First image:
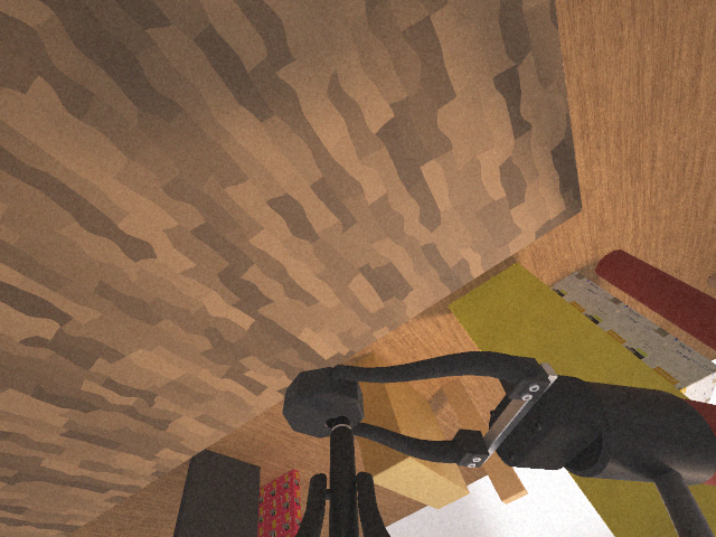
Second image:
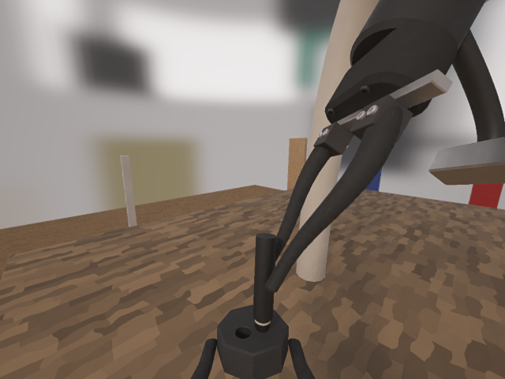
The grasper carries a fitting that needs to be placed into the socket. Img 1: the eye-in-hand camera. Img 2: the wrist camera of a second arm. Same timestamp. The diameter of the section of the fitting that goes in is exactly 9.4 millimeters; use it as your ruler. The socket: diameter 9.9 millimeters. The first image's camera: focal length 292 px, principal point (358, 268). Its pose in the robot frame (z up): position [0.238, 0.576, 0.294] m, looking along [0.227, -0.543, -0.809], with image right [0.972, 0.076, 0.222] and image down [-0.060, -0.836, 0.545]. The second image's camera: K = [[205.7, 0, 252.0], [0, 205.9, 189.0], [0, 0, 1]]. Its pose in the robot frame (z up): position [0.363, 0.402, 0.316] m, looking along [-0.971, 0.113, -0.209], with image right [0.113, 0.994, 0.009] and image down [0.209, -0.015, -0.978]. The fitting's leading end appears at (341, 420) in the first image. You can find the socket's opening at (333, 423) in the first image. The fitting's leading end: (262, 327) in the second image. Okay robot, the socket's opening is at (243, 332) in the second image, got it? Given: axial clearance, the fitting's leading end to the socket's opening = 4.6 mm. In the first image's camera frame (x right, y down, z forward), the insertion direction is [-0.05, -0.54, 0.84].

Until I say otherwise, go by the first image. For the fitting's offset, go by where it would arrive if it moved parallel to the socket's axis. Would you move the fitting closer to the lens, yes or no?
No
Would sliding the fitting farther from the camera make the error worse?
No
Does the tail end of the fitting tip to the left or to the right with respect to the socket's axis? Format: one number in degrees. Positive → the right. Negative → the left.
1
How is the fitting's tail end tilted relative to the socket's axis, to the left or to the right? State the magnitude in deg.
1 degree right
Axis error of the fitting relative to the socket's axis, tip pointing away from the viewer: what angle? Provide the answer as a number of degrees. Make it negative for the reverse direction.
2
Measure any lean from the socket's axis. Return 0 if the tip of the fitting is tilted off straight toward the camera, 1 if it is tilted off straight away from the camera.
1
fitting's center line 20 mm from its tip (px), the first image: (342, 459)
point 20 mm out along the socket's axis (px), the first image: (333, 461)
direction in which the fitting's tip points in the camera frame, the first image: [-0.07, -0.51, 0.86]
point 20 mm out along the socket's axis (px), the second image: (243, 300)
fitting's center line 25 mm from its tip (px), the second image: (264, 287)
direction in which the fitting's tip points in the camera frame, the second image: [-0.04, 1.00, 0.05]
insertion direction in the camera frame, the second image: [0.00, 1.00, 0.03]
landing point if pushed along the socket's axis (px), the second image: (262, 335)
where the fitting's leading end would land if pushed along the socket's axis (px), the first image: (341, 412)
